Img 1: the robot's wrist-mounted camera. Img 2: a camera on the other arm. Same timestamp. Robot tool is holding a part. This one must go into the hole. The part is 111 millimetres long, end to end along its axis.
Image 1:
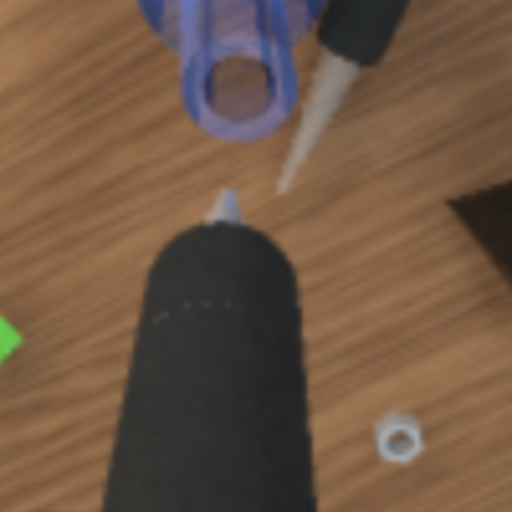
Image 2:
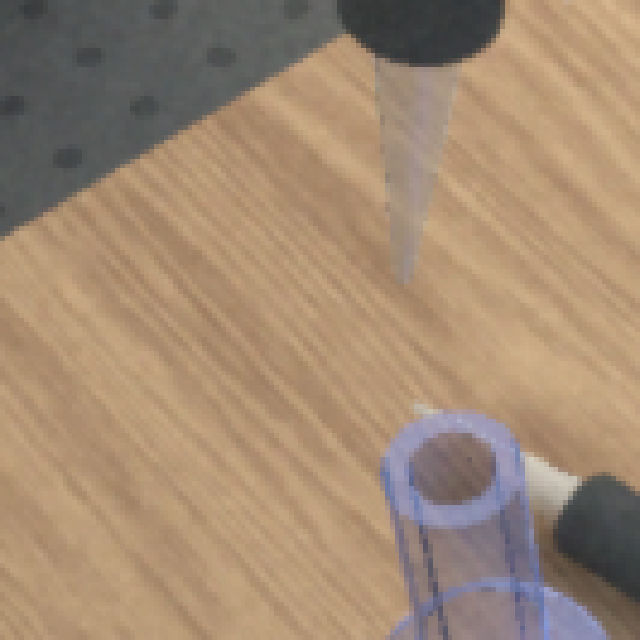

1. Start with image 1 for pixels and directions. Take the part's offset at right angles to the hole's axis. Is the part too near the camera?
No
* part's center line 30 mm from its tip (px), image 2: (417, 61)
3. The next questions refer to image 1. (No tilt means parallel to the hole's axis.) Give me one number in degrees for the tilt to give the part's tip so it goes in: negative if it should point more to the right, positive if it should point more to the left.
+2°
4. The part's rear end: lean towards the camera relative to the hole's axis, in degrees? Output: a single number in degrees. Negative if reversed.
10
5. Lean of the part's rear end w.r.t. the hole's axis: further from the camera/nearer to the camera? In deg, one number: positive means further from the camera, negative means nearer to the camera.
-10
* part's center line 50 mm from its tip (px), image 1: (219, 344)
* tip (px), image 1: (227, 196)
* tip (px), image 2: (403, 277)
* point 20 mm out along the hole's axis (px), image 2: (431, 360)
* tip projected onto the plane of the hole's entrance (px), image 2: (437, 453)
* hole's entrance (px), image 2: (451, 468)
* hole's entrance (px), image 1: (239, 88)
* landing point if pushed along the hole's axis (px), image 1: (222, 97)
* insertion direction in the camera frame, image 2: [0.04, 0.54, 0.84]
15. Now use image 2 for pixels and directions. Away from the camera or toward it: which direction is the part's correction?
Toward the camera.
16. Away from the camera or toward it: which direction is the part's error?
Away from the camera.
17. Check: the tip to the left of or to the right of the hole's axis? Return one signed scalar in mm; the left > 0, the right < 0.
1
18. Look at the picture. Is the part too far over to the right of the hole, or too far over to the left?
left
